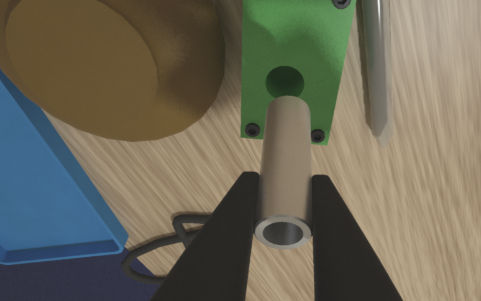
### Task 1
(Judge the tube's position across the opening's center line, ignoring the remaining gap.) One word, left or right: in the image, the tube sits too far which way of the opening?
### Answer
right
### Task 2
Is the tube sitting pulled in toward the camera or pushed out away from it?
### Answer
Pulled in toward the camera, 6.5 mm.
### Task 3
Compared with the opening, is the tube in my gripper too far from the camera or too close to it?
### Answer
It's too close to the camera.
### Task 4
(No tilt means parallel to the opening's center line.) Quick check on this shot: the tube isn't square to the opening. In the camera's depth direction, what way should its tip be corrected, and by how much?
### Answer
Away from the camera, 5°
